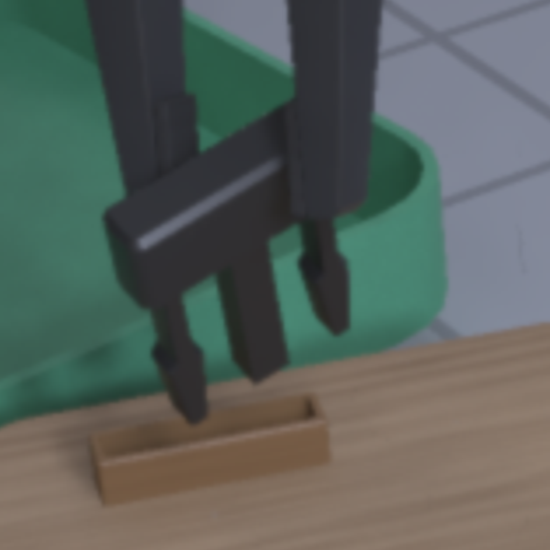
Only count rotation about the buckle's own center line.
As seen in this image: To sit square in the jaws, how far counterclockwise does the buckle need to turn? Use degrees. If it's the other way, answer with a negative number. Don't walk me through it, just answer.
+36
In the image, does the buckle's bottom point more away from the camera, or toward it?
away
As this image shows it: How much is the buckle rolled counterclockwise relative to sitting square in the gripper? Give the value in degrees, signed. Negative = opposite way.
-36
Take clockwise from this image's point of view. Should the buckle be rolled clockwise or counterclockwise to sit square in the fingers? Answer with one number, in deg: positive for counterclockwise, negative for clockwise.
+36
